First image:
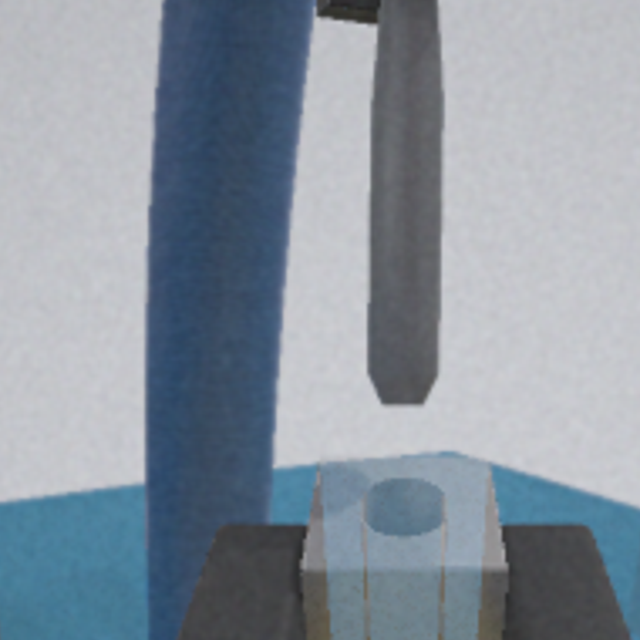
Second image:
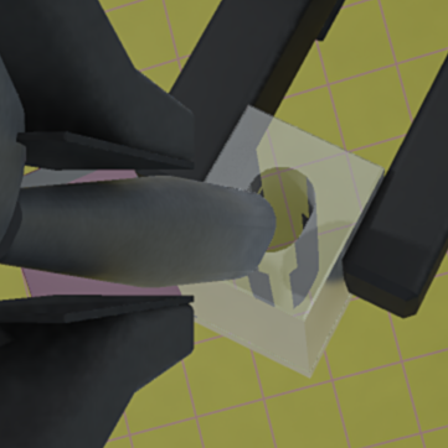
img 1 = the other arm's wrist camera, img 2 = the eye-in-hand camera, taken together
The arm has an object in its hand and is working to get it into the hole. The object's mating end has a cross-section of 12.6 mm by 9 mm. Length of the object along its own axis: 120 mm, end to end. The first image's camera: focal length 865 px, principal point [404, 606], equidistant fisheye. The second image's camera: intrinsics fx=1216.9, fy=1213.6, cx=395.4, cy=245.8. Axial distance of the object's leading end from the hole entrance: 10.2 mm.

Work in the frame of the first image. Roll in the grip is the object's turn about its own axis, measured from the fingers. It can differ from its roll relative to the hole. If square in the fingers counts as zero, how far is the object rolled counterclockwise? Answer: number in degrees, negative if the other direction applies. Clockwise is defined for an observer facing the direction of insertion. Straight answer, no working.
-27

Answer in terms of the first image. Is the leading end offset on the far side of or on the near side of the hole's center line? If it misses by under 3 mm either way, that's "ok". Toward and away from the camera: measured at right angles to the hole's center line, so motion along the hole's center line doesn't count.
Far side

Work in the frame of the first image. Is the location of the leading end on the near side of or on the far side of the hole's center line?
Far side

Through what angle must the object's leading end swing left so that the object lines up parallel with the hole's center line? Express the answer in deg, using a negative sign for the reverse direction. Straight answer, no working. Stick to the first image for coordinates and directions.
-1

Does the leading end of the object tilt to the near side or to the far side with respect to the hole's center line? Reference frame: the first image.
Near side

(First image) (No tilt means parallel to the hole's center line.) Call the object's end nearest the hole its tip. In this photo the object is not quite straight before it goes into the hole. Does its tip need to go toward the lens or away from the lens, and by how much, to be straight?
Away from the lens, 20°
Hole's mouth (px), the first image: [404, 505]
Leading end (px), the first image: [403, 404]
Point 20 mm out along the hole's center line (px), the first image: [404, 356]
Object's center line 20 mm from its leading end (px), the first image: [405, 248]
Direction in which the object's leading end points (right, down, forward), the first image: [-0.02, 0.95, 0.31]
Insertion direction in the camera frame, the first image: [0.00, 0.79, 0.62]
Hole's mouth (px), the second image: [275, 209]
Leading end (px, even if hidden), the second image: [245, 235]
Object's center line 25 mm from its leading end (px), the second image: [194, 233]
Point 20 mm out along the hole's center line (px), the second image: [268, 159]
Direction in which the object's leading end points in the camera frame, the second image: [0.12, 0.00, 0.99]
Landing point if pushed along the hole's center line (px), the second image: [250, 256]
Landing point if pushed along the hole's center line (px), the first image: [403, 473]
